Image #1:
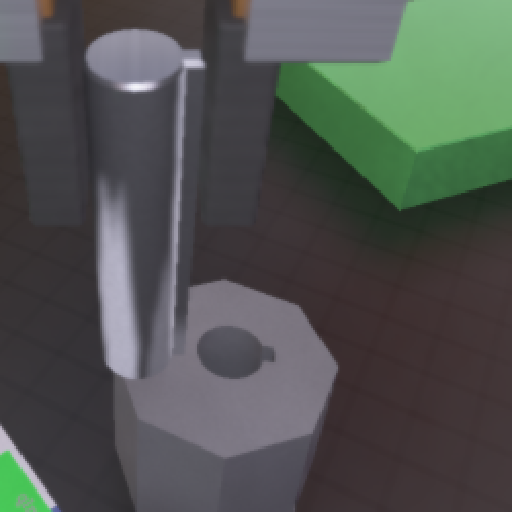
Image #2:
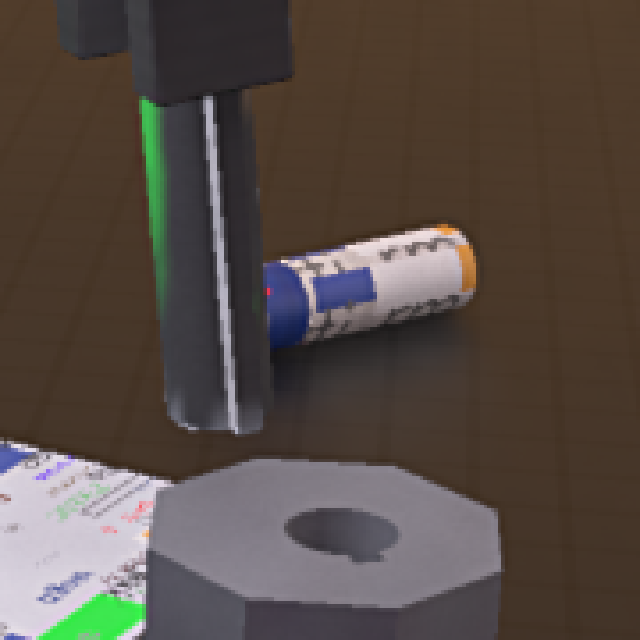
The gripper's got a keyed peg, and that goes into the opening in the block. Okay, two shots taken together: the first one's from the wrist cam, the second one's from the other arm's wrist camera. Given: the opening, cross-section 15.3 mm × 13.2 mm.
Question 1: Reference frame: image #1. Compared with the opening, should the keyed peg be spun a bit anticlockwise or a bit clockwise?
clockwise
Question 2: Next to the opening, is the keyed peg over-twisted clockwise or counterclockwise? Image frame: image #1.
counterclockwise
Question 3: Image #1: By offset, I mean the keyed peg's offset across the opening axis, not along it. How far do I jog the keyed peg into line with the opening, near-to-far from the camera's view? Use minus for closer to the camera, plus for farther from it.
+9.4 mm
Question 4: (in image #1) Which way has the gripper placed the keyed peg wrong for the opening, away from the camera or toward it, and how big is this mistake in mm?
Toward the camera, 9.4 mm.
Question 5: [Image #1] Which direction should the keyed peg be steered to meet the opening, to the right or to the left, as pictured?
It should be steered to the right.
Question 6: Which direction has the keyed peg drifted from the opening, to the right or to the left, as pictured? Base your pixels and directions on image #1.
It has drifted to the left.
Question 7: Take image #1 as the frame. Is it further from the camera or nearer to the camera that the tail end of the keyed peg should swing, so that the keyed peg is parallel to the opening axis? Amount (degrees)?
further, 7.0 degrees
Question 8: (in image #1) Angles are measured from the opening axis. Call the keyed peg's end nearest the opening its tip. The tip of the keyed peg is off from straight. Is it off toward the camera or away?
away
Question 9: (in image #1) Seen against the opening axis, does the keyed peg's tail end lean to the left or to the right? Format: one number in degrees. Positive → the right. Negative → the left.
-0.2
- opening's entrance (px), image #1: (230, 351)
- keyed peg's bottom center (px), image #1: (137, 349)
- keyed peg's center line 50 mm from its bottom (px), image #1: (135, 134)
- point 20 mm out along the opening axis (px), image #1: (240, 276)
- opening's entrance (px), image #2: (342, 531)
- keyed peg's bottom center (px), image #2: (220, 410)
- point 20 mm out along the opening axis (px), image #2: (352, 369)
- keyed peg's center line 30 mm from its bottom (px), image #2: (201, 172)
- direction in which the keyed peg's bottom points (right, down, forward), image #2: [0.10, 0.92, 0.38]
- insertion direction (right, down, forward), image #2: [-0.02, 0.93, 0.35]
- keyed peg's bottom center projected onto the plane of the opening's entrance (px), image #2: (217, 480)
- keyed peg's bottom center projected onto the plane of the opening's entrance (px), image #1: (137, 381)
